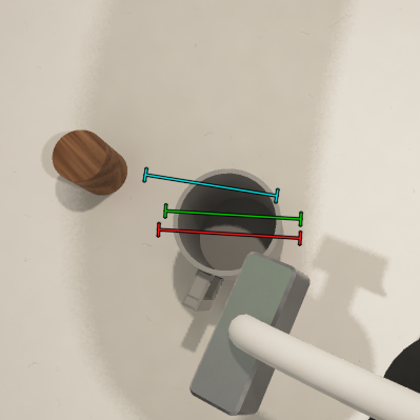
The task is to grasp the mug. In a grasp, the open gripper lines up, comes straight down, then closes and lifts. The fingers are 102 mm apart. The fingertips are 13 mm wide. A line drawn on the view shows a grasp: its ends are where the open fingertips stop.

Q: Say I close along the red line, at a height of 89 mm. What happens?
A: It's held firmly, and lifts cleanly.
